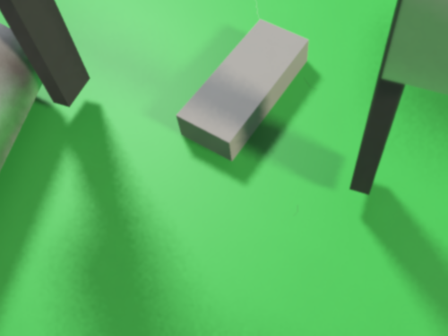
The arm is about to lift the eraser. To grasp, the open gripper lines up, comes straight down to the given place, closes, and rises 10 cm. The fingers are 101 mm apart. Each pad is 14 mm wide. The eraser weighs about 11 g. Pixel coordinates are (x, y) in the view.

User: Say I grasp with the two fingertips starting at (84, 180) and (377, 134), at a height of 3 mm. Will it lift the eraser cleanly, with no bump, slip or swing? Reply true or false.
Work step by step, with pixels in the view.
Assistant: Way in: clear.
The fingers overlap it by 9 mm from their tips.
They meet a corner or a slope.
That's too steep for friction to hold.
Answer: false
